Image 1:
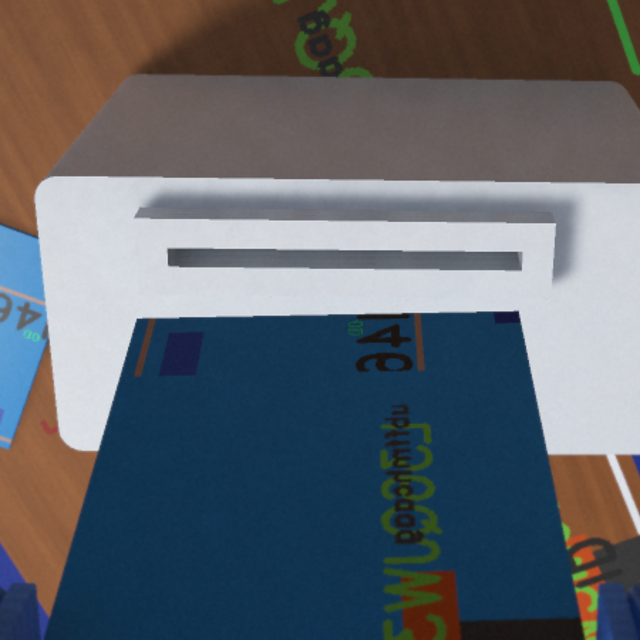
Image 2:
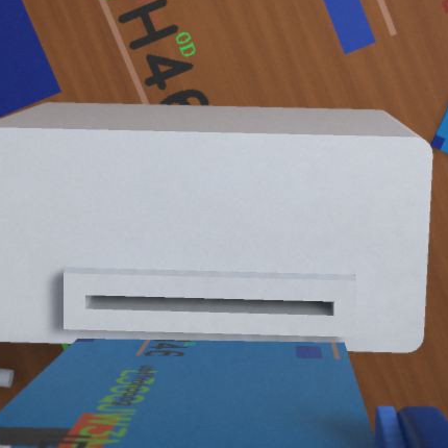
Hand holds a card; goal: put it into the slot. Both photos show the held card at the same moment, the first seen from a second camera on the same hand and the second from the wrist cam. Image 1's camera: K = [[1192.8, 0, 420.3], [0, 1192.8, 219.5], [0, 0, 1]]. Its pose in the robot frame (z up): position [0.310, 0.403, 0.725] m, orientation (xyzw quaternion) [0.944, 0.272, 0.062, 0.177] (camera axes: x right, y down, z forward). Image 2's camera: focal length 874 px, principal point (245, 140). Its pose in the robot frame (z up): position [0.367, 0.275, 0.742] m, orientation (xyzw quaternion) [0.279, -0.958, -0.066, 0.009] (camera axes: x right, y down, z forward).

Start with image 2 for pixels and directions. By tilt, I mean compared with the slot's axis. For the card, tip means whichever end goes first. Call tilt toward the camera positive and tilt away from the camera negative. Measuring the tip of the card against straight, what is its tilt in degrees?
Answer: -8°
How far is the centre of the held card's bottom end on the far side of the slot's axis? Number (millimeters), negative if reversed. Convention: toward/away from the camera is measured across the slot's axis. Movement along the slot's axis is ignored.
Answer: 0.3
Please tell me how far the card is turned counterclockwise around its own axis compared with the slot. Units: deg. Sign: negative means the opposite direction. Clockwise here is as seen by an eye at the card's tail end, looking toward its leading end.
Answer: 1
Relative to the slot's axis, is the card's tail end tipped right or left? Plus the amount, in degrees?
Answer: left, 3°
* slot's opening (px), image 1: (345, 259)
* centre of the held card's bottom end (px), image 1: (329, 316)
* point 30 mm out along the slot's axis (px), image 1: (337, 347)
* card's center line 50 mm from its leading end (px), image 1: (317, 583)
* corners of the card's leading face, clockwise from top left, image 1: (146, 317), (508, 310), (508, 315), (147, 322)
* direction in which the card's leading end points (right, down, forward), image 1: [-0.04, -0.49, 0.87]
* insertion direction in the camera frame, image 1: [-0.02, -0.37, 0.93]
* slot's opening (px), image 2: (209, 305)
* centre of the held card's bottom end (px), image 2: (210, 342)
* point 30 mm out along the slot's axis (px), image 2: (199, 355)
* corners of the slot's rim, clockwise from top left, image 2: (85, 295), (334, 301), (333, 315), (85, 308)
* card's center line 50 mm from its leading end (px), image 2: (181, 419)
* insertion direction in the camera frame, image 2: [0.02, -0.13, 0.99]
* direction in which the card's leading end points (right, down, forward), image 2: [0.04, 0.01, 1.00]
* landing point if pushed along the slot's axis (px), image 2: (216, 307)
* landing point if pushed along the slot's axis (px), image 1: (336, 256)
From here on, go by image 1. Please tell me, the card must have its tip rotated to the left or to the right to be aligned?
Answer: To the right.
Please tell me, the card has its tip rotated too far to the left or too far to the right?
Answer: Too far to the left.
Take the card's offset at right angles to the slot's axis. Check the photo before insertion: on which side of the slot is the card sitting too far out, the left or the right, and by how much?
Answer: The left, 1.6 mm
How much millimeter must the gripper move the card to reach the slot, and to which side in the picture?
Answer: 1.6 mm to the right
